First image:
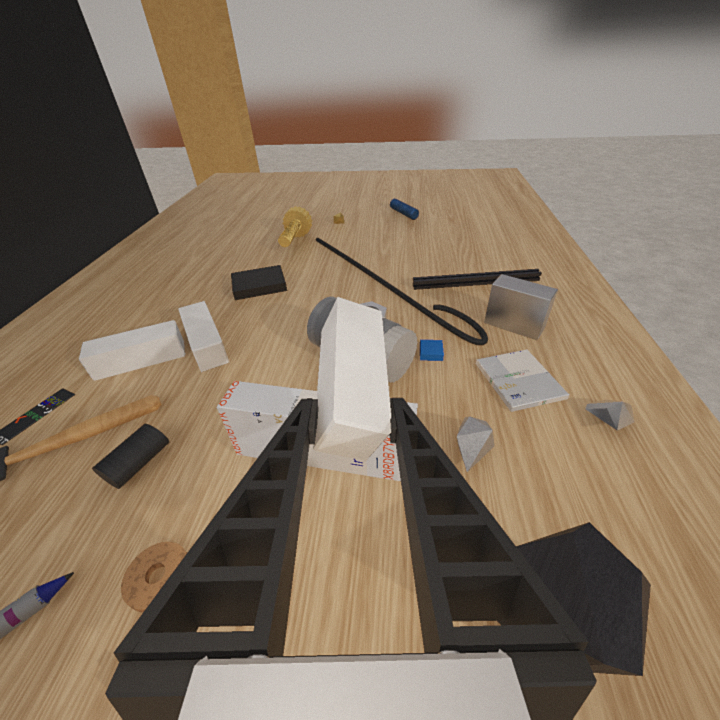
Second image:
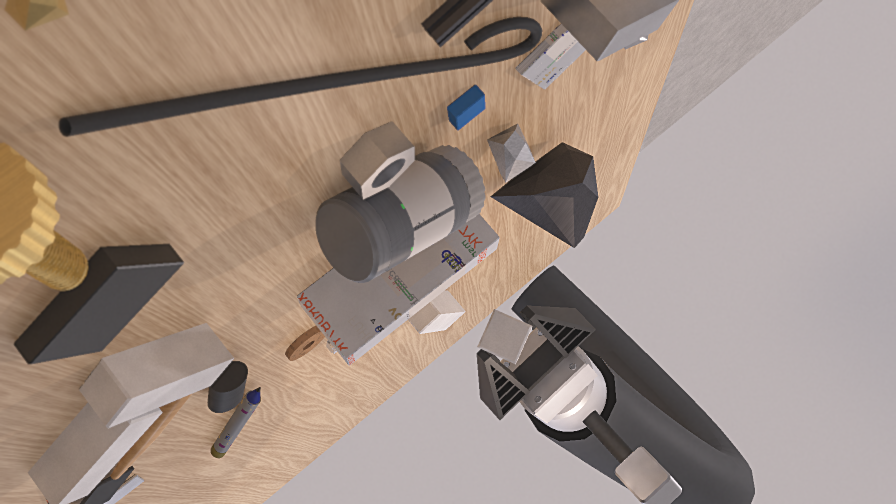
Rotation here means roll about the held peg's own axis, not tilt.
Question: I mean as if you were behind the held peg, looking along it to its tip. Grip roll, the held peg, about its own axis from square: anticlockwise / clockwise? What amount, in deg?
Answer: 23 degrees clockwise
